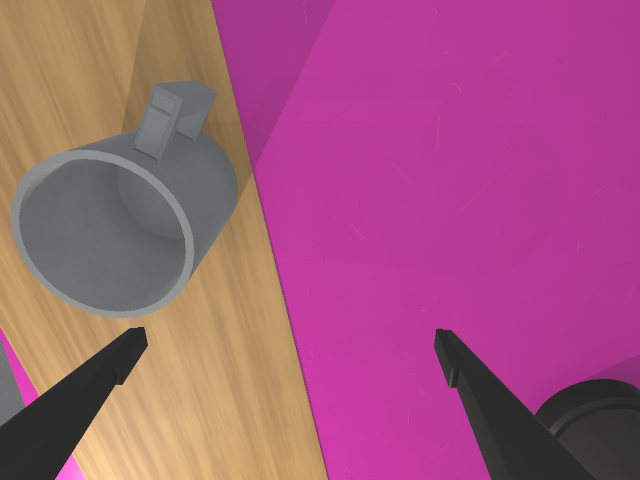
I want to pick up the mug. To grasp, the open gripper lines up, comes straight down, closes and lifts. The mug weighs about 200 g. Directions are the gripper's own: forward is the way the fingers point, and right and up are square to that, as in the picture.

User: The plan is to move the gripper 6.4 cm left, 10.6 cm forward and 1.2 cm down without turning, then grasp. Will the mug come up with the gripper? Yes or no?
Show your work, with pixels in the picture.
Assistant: Open fingertips: (111, 228) and (252, 227)
Their height above the table: 5.3 cm
Way in: clear.
The fingers overlap it by 3.5 cm from their tips.
Width at the pads: 0.4 cm
Once gripped, the pads press on it head-on.
Weight: about 200 g
Center of mass: (155, 194), 3.4 cm horizontally from the middle of where it's gripped
The pads can hold that.
Answer: Yes

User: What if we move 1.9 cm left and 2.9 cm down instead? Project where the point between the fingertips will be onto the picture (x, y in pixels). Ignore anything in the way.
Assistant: (226, 424)

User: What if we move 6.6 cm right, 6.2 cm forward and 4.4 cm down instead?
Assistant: (462, 336)
